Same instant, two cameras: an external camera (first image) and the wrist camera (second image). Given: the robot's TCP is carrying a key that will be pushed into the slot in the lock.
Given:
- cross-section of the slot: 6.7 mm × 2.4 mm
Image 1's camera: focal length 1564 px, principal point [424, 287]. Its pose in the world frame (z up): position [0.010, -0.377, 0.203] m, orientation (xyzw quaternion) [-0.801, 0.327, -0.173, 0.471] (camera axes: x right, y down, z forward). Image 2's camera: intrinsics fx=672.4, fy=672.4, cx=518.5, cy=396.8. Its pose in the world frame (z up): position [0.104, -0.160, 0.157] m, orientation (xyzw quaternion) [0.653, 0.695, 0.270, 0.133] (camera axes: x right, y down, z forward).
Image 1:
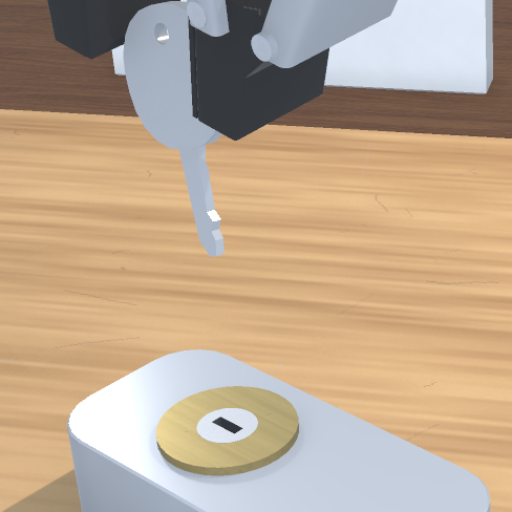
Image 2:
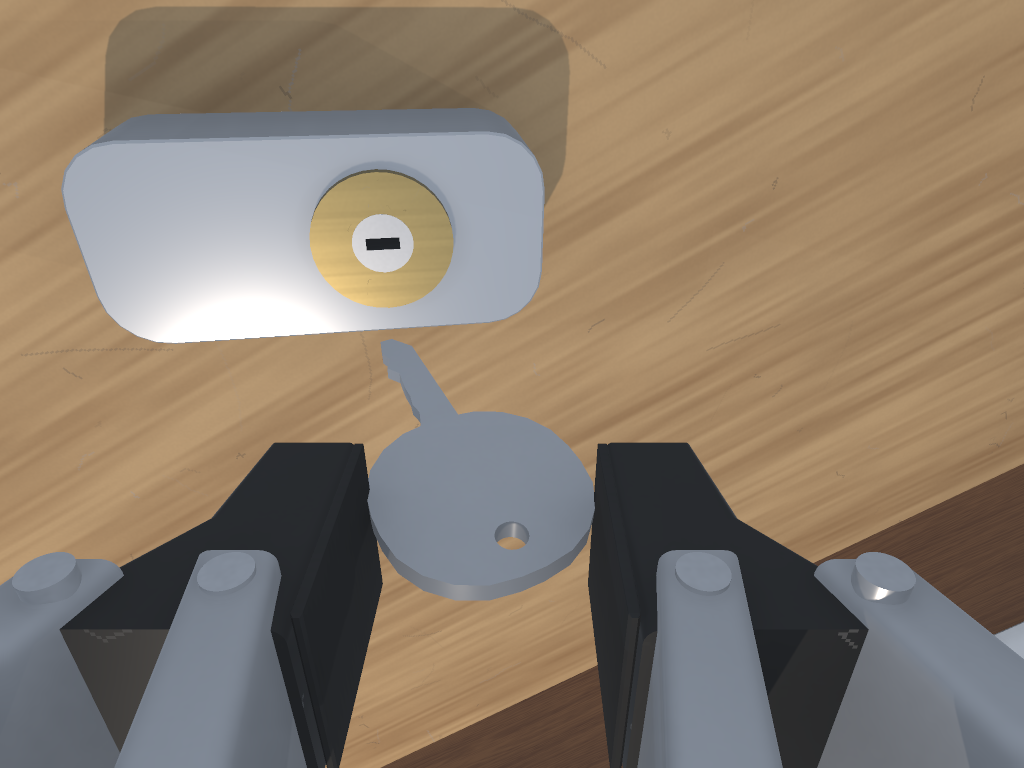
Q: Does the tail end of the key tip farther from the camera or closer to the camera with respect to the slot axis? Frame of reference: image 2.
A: farther
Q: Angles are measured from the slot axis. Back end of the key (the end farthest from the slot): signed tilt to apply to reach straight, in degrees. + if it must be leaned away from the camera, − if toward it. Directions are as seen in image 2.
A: -6°
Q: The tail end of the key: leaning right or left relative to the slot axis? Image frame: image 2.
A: right
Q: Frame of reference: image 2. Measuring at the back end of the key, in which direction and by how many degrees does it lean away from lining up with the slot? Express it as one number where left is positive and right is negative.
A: -19°
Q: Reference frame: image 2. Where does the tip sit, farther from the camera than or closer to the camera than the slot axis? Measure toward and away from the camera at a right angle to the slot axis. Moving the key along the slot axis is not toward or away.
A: farther
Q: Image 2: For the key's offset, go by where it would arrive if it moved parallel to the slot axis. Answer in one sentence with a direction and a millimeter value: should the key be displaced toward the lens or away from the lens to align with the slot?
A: It should be displaced 2 mm toward the lens.
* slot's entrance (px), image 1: [227, 425]
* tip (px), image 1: [217, 255]
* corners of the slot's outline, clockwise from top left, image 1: [211, 422], [220, 416], [243, 428], [234, 434]
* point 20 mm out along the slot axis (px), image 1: [217, 340]
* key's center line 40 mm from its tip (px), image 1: [170, 44]
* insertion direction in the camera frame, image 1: [0.03, 0.87, 0.50]
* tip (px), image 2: [386, 345]
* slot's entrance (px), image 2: [383, 243]
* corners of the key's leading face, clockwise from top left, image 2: [380, 341], [391, 338], [392, 348], [381, 351]
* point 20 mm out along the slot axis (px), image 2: [383, 284]
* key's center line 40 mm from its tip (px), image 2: [502, 529]
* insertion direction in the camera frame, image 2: [-0.17, -0.55, 0.82]
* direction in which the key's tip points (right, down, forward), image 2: [-0.47, -0.59, 0.65]
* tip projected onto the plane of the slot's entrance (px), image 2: [385, 255]
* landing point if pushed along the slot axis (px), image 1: [235, 419]
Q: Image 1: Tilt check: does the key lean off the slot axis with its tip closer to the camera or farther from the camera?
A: closer
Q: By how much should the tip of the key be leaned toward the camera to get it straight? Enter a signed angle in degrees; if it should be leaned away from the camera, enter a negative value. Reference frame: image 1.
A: -19°
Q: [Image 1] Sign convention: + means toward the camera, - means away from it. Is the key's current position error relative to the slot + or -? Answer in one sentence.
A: The error is -.
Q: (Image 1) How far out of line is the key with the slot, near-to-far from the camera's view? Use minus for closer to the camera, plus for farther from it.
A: +2 mm
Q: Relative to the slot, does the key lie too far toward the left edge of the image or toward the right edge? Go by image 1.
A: It lies too far toward the right edge.
